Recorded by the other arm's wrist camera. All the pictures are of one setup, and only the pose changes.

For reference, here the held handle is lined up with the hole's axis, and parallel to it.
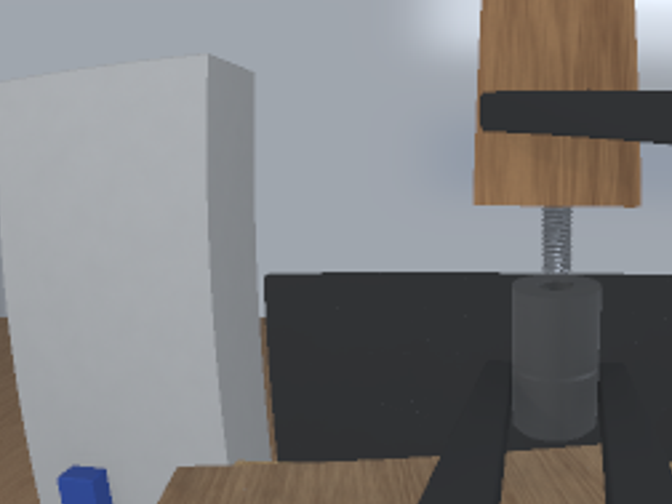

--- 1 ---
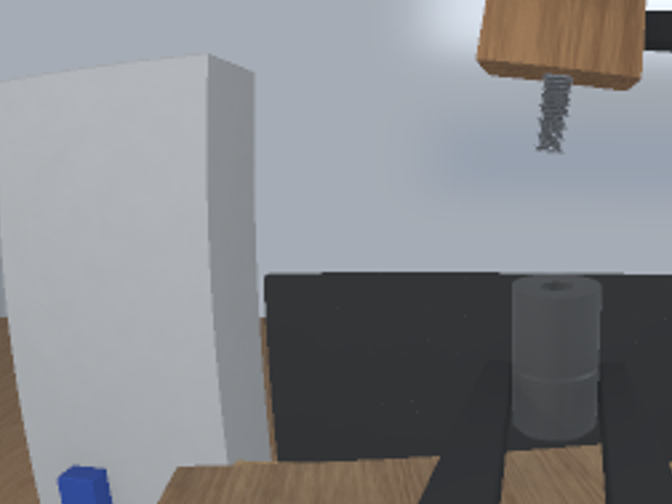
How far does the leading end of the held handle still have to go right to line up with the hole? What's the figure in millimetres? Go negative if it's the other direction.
1.6

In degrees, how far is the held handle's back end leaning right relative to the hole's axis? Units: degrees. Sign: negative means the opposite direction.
6.4

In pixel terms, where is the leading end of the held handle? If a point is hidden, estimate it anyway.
[549, 152]

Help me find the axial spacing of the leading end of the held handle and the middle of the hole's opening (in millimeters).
25.7

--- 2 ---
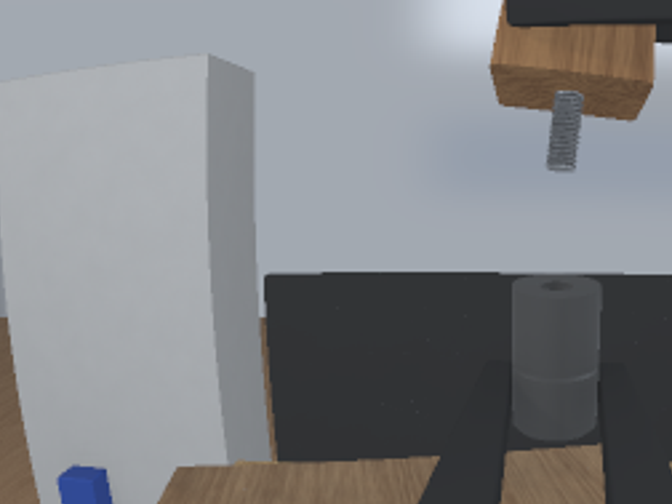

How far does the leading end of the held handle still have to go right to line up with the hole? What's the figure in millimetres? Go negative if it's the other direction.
-0.6

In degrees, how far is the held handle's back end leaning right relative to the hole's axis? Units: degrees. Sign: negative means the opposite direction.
6.1

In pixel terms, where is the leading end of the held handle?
[560, 169]

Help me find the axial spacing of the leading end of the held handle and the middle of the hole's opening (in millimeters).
22.6

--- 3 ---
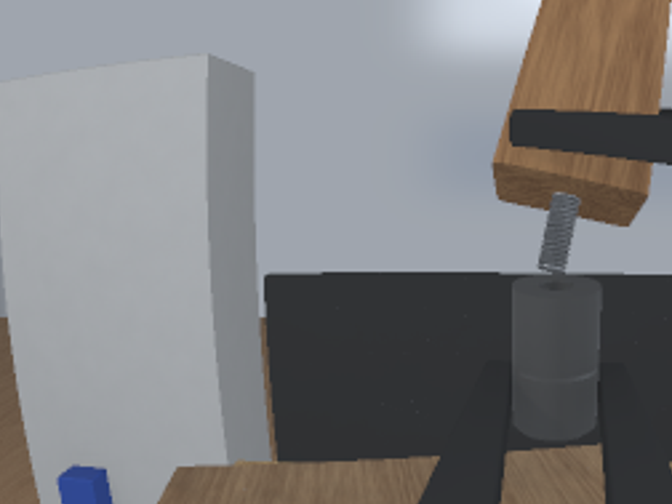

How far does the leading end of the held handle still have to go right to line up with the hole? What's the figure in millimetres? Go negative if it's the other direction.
1.1

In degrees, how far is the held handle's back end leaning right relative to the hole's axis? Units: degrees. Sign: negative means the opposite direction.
11.3

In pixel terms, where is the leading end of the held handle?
[550, 270]

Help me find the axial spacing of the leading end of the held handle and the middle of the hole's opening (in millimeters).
2.9

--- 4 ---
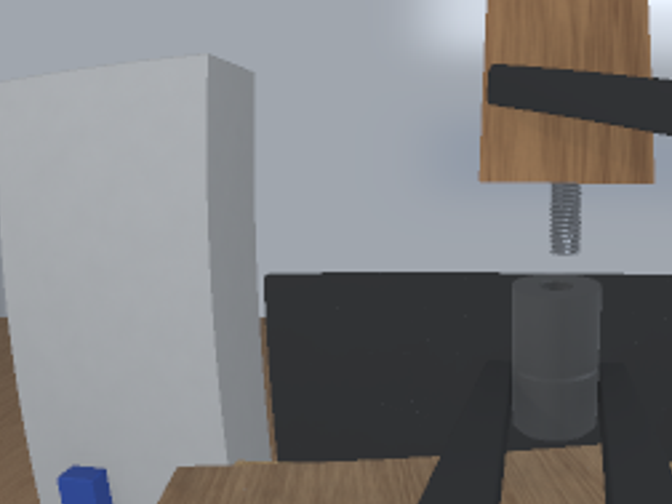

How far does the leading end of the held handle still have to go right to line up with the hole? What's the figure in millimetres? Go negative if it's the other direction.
-1.6

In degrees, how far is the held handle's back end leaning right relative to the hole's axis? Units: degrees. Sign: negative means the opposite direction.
0.0

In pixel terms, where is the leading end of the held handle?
[565, 252]

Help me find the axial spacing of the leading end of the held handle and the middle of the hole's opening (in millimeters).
7.5

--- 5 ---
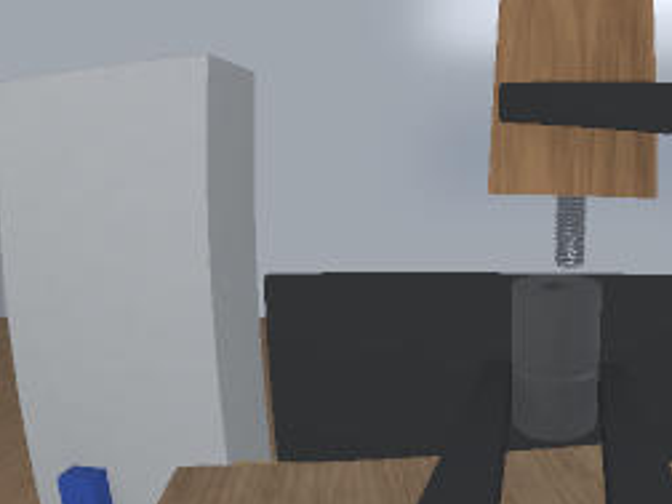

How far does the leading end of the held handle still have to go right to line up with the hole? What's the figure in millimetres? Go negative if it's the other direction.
-2.5

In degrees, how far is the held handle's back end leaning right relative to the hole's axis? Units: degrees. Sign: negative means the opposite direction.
0.8

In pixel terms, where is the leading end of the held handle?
[569, 264]

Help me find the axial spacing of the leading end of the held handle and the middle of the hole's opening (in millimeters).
4.4

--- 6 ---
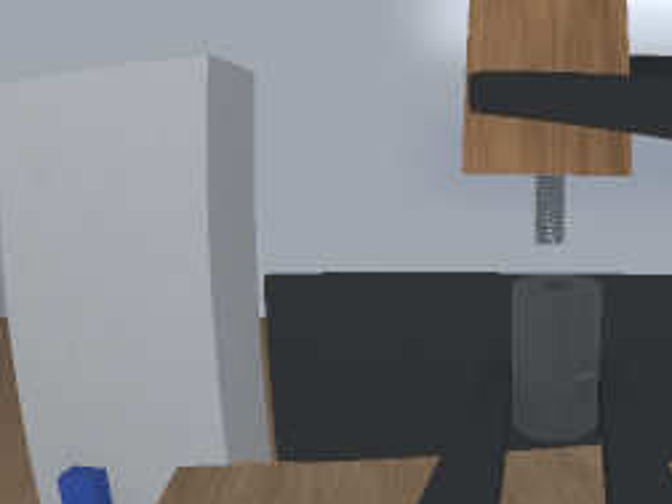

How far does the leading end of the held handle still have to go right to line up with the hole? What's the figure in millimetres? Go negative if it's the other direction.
1.4

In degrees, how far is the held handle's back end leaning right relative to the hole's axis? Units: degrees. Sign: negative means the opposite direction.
0.1

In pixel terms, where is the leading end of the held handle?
[549, 242]

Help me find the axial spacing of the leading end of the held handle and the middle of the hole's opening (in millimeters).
8.7

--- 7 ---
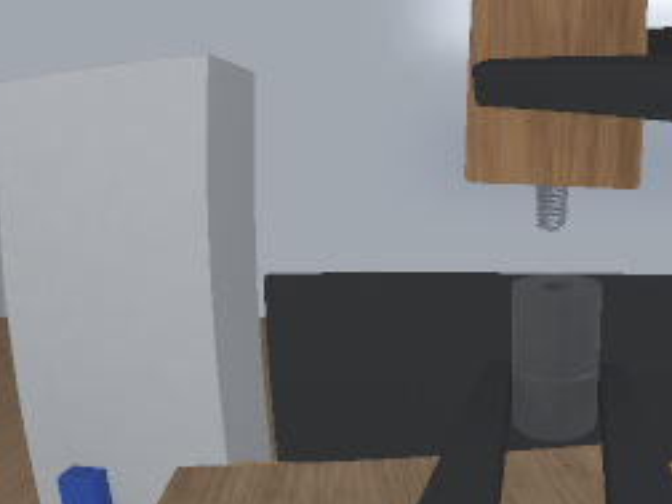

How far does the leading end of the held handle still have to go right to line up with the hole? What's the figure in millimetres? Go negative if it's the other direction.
1.3

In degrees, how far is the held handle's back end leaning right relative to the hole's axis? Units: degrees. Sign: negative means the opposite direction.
1.9

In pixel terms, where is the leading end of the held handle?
[550, 224]

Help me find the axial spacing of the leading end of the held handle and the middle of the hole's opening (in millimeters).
12.2
